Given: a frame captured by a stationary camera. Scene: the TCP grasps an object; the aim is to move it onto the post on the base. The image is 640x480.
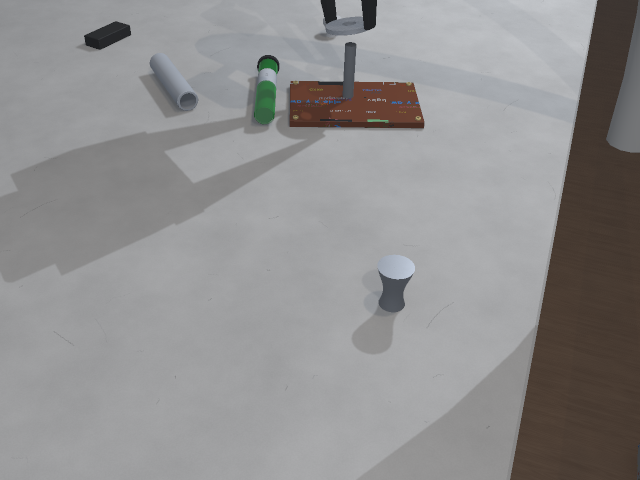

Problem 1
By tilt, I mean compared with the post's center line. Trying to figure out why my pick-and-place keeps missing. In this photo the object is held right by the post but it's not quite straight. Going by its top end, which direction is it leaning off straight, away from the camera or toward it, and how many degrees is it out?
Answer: Away from the camera, 6°

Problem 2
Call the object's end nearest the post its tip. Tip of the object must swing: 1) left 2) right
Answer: 1

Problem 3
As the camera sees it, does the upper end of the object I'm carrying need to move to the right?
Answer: Yes

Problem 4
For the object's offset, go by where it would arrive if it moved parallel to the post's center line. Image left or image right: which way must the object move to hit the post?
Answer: Image right

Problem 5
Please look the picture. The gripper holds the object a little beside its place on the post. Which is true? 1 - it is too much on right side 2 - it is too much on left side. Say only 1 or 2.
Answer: 2
